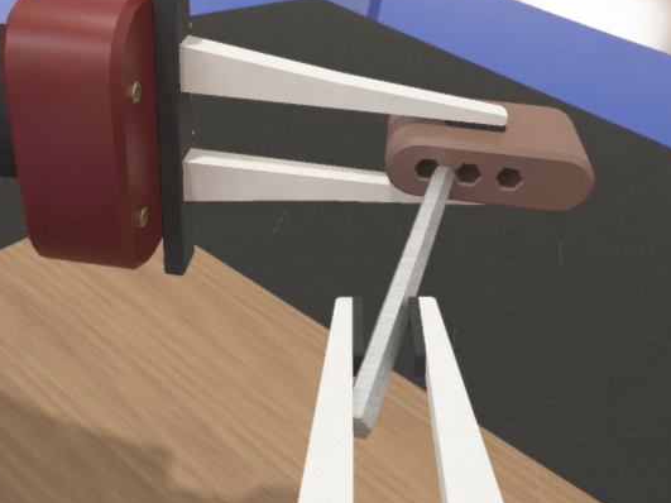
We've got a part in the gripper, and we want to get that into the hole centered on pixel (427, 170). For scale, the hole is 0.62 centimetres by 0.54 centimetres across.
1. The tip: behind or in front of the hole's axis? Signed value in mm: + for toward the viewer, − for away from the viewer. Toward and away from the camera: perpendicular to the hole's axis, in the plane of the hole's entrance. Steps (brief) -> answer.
Tip at [443, 174], hole at [427, 170]
Gap along the axis ≈ 0.9 mm
Pushed straight in, it lands at [443, 172]
Its miss has a component of 2.9 px away from the viewer
Scale that way ≈ 3.6 px/mm
Offset = 2.9 / 3.6 = 0.8 mm
=> -0.8
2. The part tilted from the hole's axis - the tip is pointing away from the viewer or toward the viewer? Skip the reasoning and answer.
Away
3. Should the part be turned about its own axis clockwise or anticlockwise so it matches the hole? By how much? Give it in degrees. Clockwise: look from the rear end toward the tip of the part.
Clockwise, 13°
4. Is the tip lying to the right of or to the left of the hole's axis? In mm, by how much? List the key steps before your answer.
Tip at [443, 174], hole at [427, 170]
Gap along the axis ≈ 0.9 mm
Pushed straight in, it lands at [443, 172]
Its miss has a component of 16.3 px to the right
Scale that way ≈ 4.21 px/mm
Offset = 16.3 / 4.21 = 3.9 mm
=> Right, 3.9 mm
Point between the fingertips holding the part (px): [385, 306]
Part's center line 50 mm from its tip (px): [396, 309]
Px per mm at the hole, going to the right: 4.2
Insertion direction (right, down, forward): [0.12, -0.44, 0.89]
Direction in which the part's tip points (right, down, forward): [0.32, -0.41, 0.86]
